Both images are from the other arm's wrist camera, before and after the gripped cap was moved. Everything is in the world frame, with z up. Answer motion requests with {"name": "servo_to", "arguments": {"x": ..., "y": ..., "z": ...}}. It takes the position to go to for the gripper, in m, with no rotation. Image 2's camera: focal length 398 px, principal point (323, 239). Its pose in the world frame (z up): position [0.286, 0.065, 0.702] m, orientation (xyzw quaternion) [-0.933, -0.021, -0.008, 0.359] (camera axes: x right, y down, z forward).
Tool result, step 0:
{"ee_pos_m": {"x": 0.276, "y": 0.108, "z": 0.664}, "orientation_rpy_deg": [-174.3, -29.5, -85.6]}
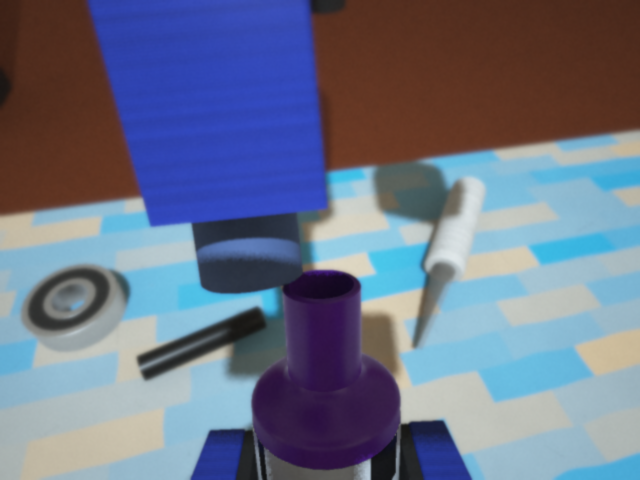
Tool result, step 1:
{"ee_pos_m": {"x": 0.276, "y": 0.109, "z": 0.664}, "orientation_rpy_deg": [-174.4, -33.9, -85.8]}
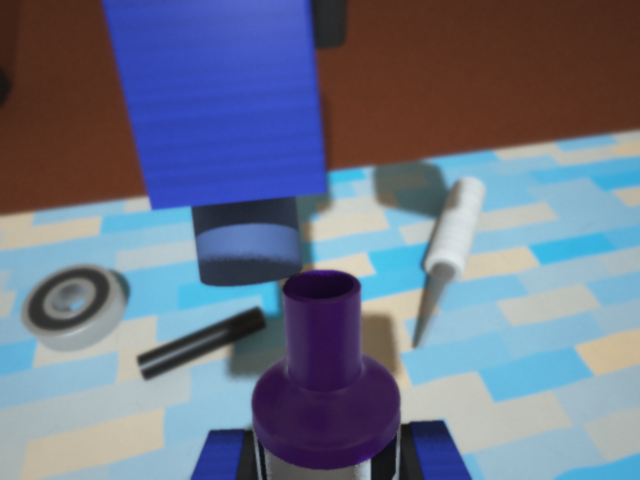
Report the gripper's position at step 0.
{"x": 0.276, "y": 0.108, "z": 0.664}
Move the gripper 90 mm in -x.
{"name": "servo_to", "arguments": {"x": 0.186, "y": 0.109, "z": 0.664}}
